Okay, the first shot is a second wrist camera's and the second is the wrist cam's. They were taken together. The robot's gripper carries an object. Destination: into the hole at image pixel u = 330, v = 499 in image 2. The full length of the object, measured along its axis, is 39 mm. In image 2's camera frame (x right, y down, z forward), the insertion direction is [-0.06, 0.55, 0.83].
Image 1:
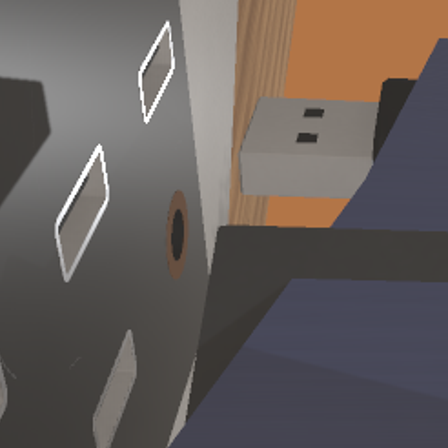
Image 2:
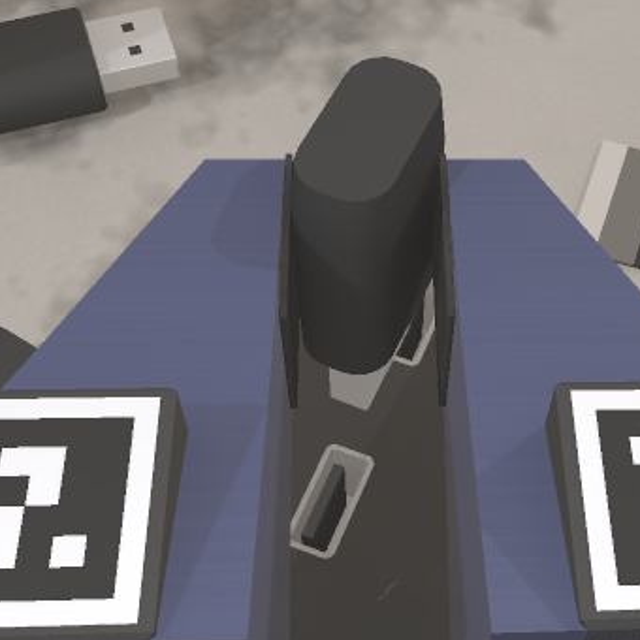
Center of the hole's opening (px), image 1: [83, 210]
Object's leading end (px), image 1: [249, 143]
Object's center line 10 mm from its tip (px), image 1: [357, 148]
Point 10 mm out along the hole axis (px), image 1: [206, 214]
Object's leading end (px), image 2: [370, 361]
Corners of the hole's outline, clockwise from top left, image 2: [332, 448], [369, 461], [327, 554], [289, 539]
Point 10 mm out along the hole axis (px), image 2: [327, 461]
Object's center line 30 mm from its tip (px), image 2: [369, 193]
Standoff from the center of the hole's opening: 11.7 mm
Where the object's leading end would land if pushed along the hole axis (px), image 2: [370, 411]
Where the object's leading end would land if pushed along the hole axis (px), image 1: [121, 138]

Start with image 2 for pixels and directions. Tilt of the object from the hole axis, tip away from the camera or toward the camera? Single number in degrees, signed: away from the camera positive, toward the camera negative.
0

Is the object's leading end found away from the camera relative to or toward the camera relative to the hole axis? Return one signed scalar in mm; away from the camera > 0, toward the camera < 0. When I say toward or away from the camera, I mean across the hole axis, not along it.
11.3

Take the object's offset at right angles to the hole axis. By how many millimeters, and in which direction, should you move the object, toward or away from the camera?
11.3 mm toward the camera

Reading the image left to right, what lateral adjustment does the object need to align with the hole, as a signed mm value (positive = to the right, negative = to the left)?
-5.2 mm

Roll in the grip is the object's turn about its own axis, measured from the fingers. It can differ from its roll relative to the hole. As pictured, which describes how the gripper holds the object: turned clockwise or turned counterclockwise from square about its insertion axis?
It's held turned clockwise from square.

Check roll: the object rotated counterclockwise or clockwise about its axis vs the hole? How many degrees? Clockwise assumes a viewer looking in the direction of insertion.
Clockwise, 2°

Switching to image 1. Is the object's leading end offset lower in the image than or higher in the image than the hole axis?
Higher

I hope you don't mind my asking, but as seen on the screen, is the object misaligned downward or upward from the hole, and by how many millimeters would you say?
Upward, 6.5 mm
